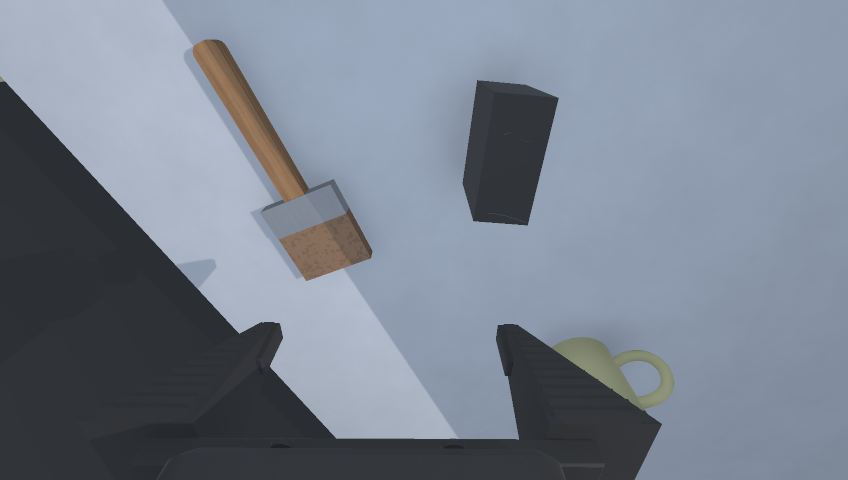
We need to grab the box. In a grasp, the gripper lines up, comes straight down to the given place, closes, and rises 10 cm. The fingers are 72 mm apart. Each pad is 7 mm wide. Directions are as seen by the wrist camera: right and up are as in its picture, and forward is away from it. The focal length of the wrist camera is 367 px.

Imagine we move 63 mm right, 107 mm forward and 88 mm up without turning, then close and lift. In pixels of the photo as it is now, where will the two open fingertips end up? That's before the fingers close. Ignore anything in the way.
[449, 146] and [563, 148]

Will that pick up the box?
Yes.

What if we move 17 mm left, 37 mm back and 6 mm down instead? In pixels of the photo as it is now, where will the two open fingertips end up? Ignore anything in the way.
[149, 393] and [454, 395]

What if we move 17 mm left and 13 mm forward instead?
[250, 321] and [445, 323]

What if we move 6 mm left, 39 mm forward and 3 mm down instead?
[302, 316] and [465, 317]

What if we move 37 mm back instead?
[221, 368] and [527, 370]

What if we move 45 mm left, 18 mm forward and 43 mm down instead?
[181, 430] and [369, 431]

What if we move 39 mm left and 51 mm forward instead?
[241, 303] and [392, 304]

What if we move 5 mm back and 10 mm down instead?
[275, 364] and [499, 366]

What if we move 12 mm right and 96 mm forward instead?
[363, 290] and [484, 291]
